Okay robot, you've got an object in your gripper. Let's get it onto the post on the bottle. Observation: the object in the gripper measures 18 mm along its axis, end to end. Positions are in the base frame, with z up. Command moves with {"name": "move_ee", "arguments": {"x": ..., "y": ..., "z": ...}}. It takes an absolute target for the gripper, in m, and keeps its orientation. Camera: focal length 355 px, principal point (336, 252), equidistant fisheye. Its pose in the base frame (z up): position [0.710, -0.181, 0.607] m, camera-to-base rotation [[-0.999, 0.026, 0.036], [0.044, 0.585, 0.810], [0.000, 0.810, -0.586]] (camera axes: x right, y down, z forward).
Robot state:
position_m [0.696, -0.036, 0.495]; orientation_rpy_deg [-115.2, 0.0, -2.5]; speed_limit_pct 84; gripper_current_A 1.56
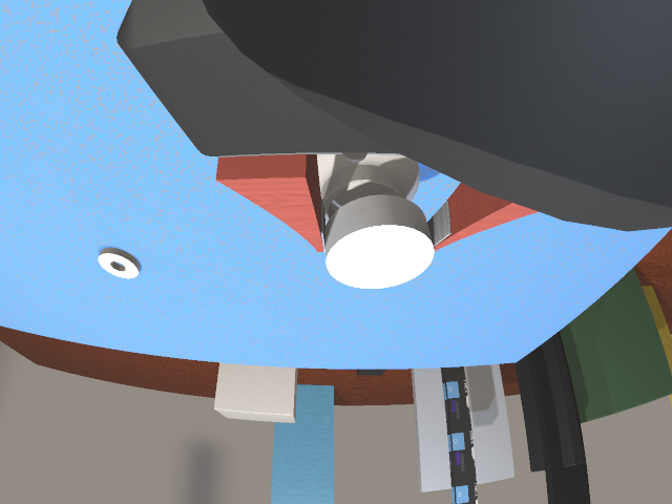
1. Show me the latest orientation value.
[-115.2, 0.0, -2.5]
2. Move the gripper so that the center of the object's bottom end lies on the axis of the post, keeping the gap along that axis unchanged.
{"name": "move_ee", "arguments": {"x": 0.702, "y": -0.037, "z": 0.495}}
